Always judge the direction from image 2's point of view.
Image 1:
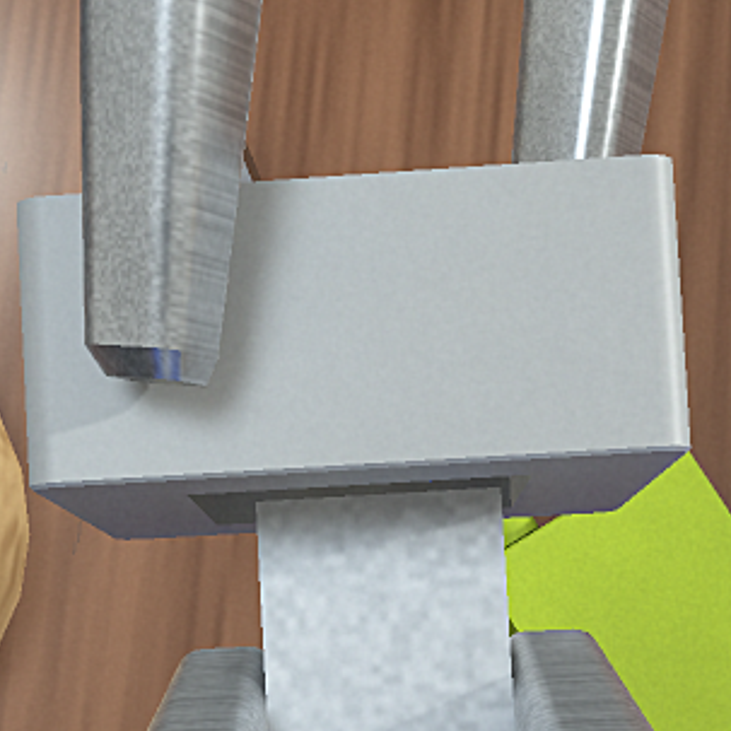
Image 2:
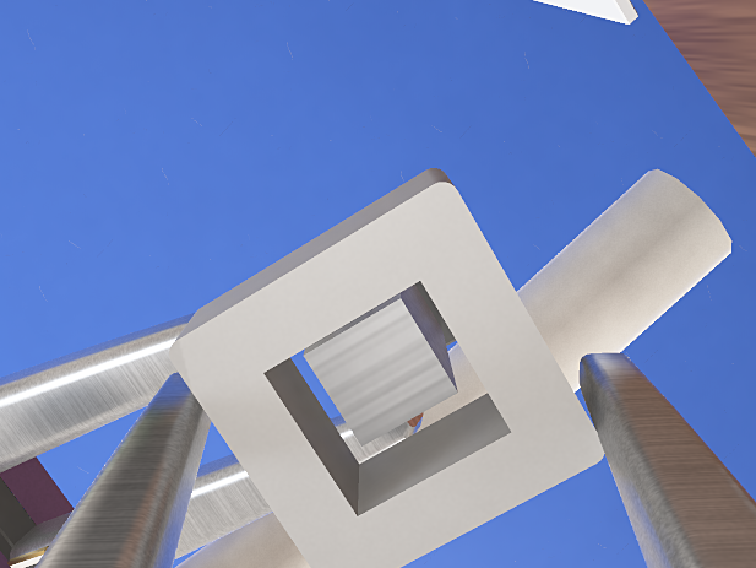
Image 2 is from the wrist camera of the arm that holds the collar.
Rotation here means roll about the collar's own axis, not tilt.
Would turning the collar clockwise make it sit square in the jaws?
Yes
